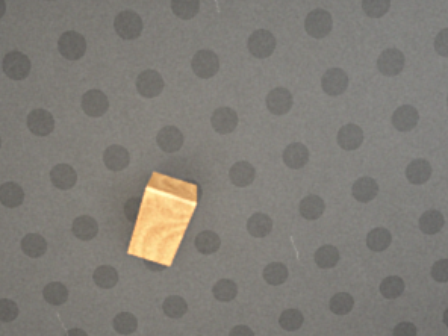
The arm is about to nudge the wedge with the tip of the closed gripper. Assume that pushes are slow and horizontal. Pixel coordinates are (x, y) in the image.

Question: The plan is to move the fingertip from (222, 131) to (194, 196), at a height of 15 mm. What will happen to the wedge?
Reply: It slides, and turns clockwise by about 5° (seen from above).
